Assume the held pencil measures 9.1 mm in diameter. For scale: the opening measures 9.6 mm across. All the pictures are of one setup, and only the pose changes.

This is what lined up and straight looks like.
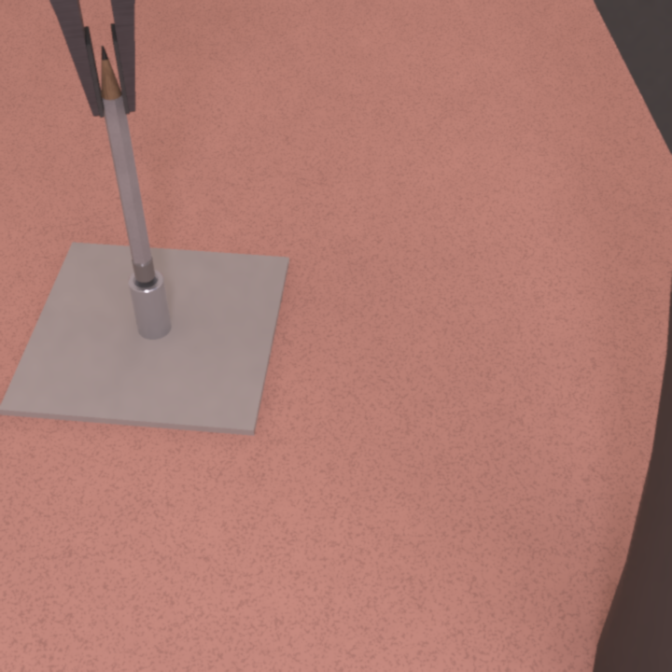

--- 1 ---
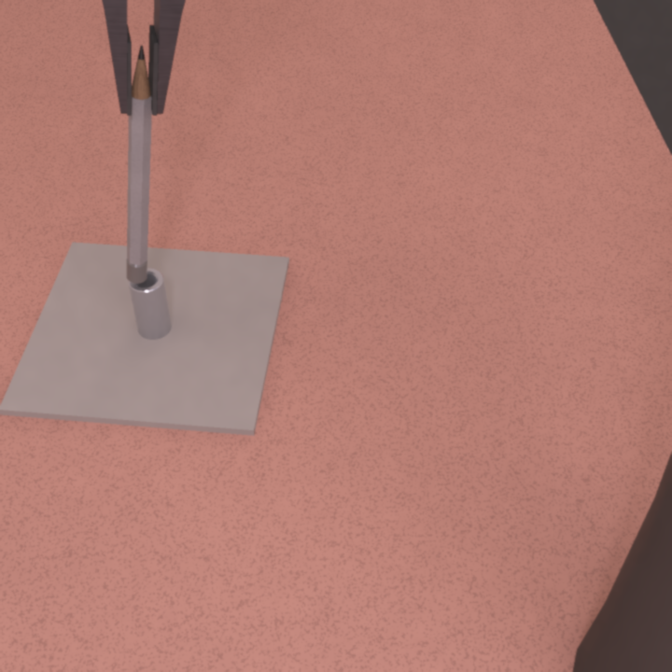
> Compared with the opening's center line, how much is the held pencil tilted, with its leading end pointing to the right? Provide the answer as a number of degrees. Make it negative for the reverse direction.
-9
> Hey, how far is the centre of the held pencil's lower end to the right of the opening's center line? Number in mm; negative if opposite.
-3.9

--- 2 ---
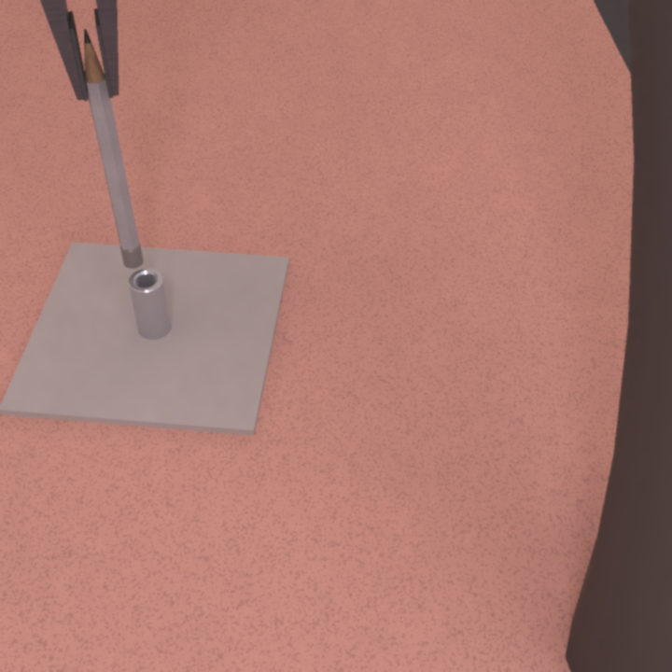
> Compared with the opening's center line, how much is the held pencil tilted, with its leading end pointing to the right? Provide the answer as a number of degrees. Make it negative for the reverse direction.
1
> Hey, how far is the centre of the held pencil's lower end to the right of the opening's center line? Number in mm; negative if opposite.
-3.9
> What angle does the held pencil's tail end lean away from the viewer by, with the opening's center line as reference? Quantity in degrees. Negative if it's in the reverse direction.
1

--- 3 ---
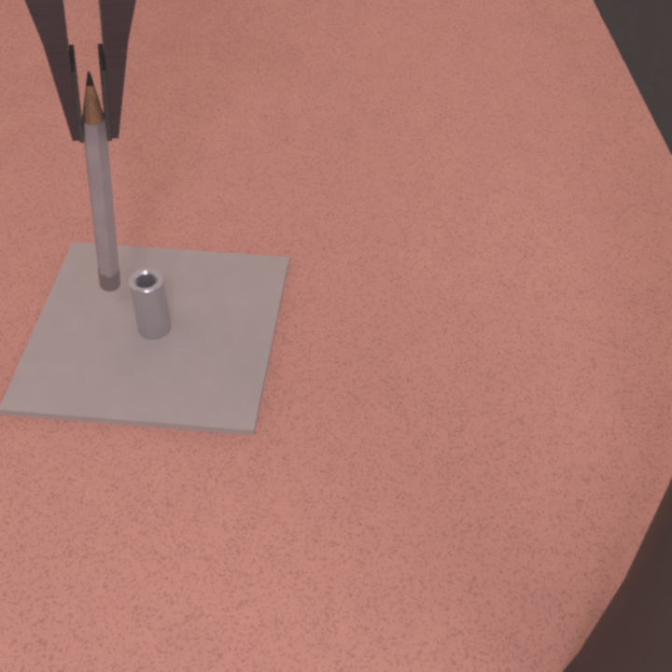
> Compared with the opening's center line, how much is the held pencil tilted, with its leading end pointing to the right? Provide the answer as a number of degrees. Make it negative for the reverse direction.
-4
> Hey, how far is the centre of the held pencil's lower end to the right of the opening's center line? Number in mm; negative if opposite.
-15.6
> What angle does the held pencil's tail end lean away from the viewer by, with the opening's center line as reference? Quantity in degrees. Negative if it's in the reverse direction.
-9

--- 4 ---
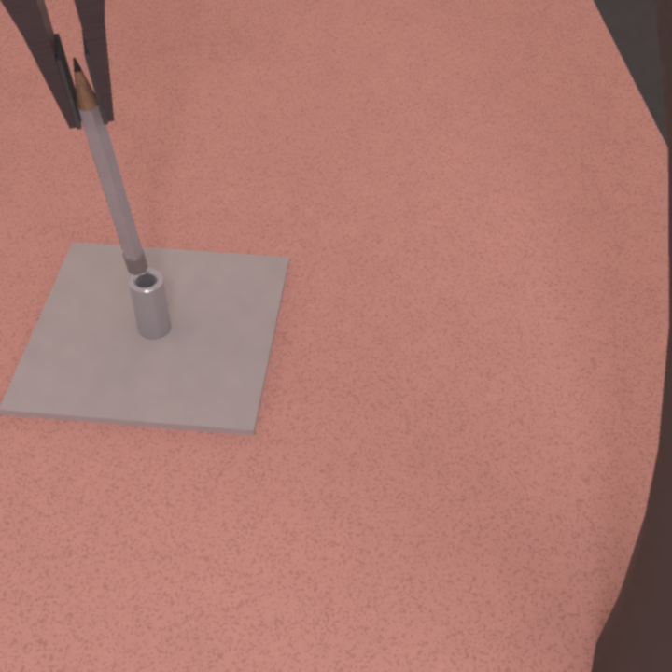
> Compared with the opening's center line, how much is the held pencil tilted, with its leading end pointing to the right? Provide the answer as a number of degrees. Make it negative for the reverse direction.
4
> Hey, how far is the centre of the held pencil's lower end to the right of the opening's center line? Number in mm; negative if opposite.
-2.5
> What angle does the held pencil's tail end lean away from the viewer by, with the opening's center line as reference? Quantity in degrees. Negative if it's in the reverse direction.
-8

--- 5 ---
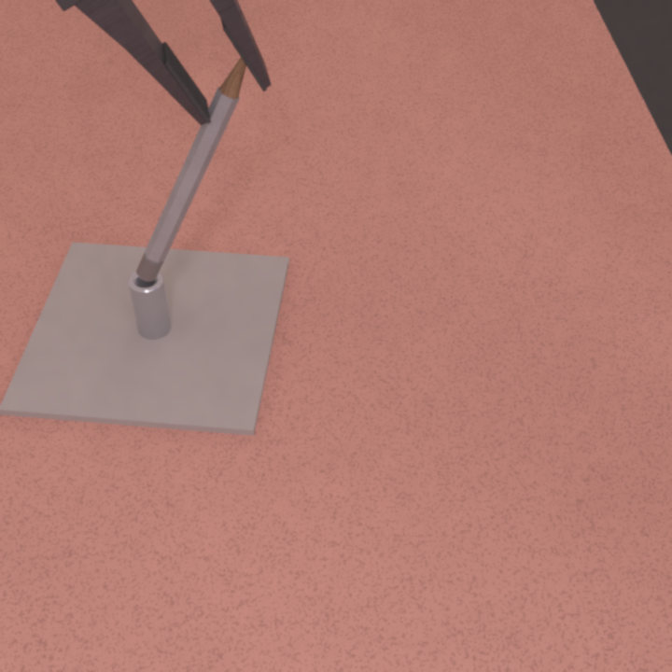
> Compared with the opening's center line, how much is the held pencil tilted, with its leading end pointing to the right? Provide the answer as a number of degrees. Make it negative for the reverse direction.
-27
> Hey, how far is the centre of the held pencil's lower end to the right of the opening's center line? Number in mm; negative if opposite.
0.2
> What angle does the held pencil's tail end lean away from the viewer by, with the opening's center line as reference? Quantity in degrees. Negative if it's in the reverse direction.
0

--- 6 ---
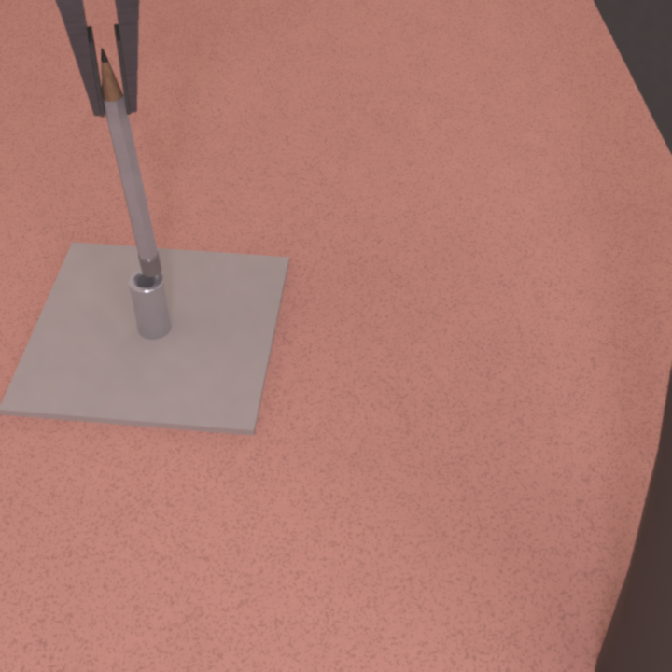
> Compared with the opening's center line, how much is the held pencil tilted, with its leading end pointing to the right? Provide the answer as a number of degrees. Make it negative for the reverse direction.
2
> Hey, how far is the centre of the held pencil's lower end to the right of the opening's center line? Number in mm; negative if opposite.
3.4
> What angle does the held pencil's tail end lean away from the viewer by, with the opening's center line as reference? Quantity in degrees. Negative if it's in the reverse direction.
-2

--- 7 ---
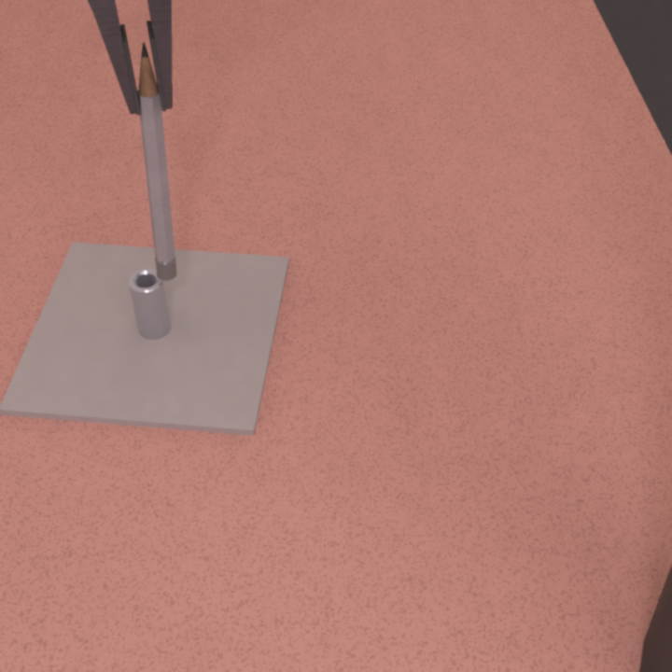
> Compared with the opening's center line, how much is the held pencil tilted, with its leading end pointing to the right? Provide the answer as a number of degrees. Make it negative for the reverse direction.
-3
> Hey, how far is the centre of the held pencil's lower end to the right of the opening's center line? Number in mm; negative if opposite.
9.6
